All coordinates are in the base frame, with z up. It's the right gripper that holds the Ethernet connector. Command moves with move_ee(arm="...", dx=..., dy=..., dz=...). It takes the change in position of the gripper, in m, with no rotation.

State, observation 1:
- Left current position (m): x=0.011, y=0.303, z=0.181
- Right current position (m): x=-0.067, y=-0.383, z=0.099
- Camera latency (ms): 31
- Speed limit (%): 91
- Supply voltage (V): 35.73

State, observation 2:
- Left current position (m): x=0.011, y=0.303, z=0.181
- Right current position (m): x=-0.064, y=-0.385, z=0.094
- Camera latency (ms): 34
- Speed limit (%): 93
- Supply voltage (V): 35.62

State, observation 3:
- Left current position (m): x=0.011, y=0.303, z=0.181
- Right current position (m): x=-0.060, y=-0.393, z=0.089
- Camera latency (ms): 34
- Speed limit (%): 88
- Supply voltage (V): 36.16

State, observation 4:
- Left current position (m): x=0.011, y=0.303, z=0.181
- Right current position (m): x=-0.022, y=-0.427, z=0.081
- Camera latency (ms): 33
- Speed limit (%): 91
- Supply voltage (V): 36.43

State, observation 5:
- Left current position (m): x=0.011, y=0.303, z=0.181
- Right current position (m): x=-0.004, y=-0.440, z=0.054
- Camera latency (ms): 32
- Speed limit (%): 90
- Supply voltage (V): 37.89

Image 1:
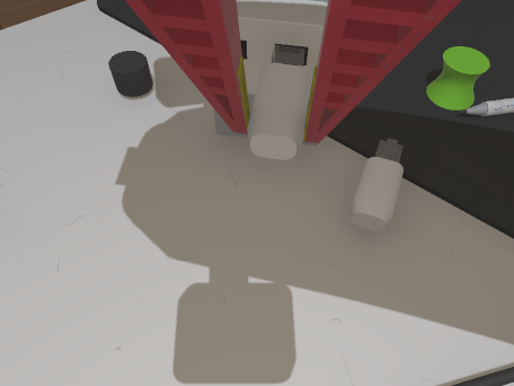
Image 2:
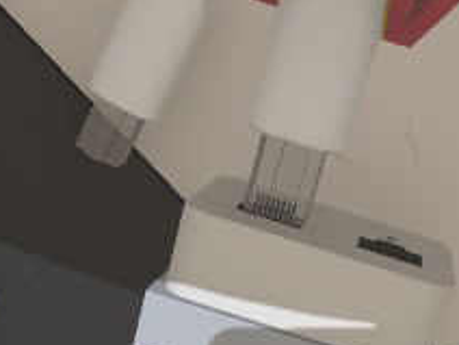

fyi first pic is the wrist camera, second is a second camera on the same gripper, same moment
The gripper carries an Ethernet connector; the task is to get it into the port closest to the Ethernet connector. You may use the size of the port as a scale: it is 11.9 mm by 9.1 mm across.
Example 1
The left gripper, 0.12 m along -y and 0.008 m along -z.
move_ee(arm="left", dx=0.000, dy=-0.120, dz=-0.008)
